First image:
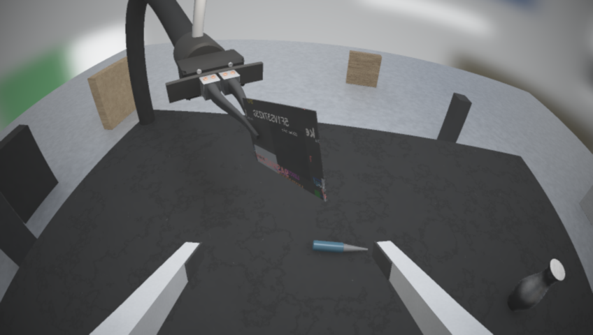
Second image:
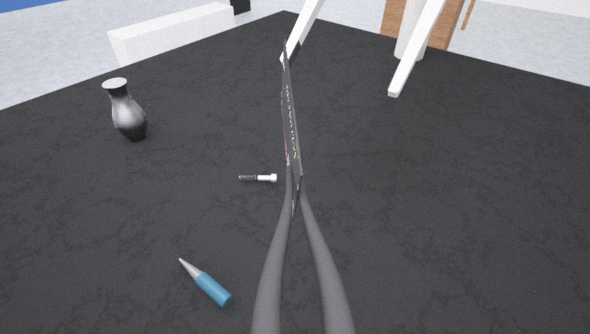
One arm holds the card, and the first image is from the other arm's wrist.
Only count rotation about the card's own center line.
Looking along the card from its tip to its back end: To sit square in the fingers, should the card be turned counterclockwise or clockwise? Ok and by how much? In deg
clockwise, 2.4°
